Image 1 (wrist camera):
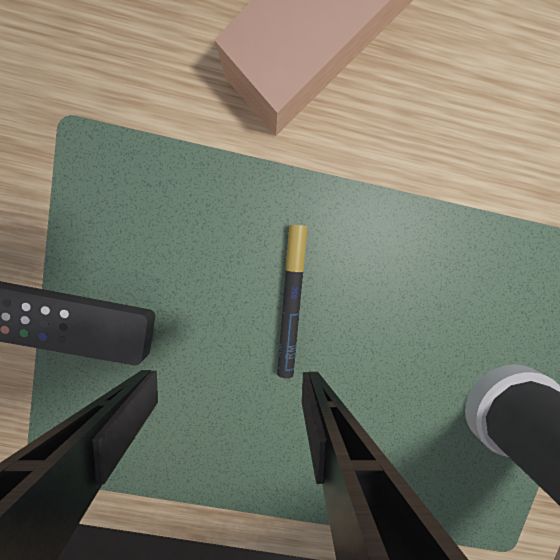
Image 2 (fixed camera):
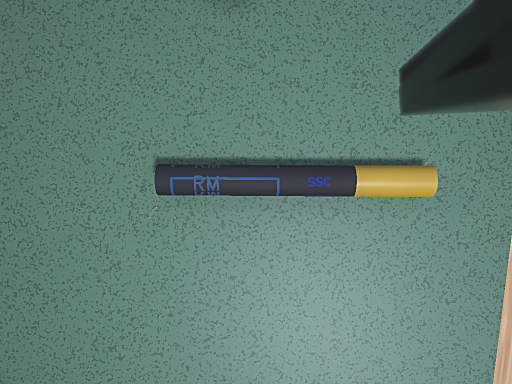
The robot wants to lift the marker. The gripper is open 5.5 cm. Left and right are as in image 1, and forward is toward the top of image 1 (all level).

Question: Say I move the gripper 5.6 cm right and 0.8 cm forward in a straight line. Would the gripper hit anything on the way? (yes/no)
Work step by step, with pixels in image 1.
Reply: Path of the gripper's tip: (230, 386) to (375, 364)
Height above the table: 16.8 cm to 16.8 cm
Nothing is in the way.
Answer: no
